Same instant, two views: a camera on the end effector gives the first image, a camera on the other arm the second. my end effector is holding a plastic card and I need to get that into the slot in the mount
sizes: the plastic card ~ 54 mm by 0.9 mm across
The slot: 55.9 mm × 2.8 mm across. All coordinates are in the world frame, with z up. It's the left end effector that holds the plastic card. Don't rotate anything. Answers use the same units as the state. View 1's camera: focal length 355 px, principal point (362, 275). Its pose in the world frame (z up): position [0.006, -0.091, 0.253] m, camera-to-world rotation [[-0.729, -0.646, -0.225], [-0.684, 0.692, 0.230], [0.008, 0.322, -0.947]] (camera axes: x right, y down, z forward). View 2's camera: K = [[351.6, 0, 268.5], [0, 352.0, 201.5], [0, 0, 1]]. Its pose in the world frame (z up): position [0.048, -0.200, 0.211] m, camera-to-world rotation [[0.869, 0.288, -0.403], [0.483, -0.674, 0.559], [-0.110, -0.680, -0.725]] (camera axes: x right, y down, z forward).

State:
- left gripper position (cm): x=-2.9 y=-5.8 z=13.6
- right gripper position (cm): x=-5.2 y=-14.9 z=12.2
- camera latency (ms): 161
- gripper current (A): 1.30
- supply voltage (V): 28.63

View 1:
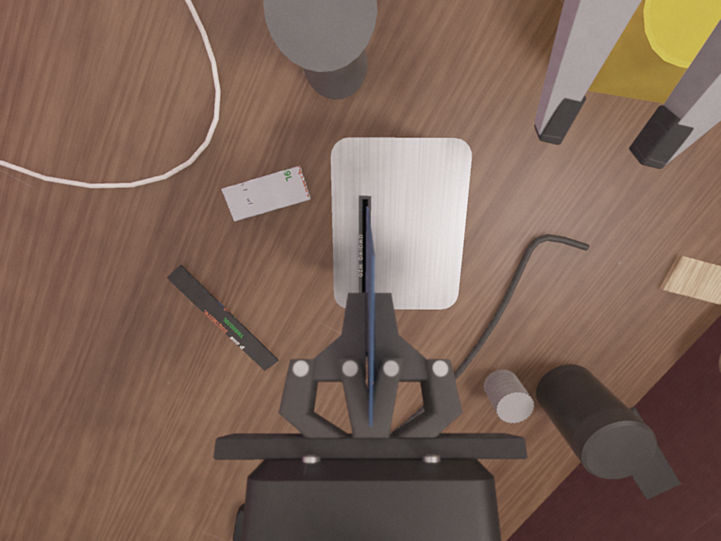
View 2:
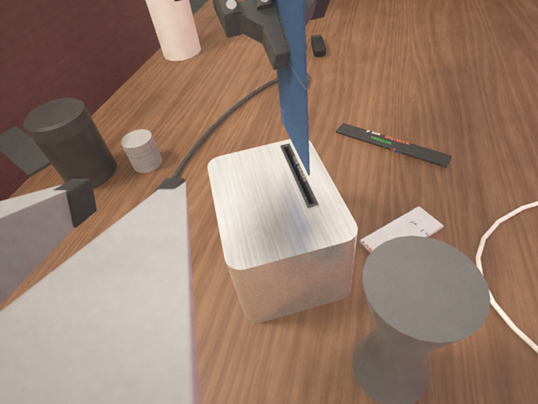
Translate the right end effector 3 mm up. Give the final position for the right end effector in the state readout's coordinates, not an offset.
x=-5.2 y=-14.9 z=12.5

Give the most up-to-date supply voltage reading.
28.63 V
